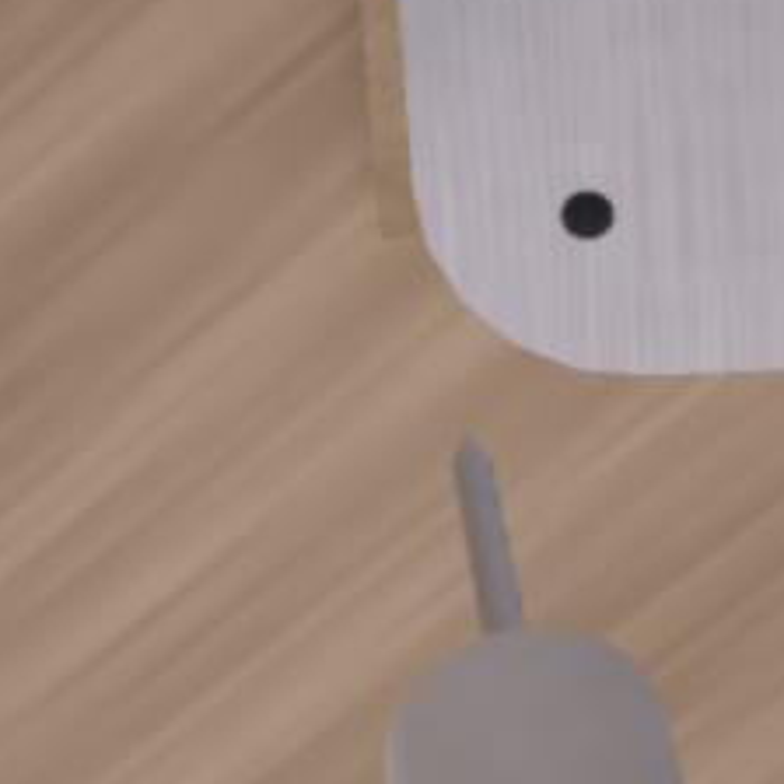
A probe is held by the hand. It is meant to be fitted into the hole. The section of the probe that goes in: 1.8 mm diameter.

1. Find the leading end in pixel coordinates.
(465, 436)
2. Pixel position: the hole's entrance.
(587, 215)
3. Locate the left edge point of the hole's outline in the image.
(560, 213)
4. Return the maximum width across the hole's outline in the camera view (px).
54 px
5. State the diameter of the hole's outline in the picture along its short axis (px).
49 px
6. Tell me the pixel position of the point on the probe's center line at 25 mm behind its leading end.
(531, 769)
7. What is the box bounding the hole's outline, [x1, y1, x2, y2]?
[560, 190, 614, 239]
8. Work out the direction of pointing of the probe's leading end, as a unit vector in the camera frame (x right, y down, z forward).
[-0.14, -0.33, 0.93]
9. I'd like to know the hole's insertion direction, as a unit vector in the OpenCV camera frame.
[-0.01, -0.33, 0.94]
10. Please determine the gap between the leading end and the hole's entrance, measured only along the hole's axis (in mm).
19 mm
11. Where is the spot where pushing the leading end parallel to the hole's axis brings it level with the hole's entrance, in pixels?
(481, 242)
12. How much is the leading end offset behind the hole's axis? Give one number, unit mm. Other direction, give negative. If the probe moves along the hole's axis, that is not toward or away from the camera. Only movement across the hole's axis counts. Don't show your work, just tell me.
2
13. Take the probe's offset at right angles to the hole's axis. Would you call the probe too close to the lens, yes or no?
No
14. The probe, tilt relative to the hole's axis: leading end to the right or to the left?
Left
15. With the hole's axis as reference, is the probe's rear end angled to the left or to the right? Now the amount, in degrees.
Right, 8°
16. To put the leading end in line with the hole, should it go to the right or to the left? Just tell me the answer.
Right
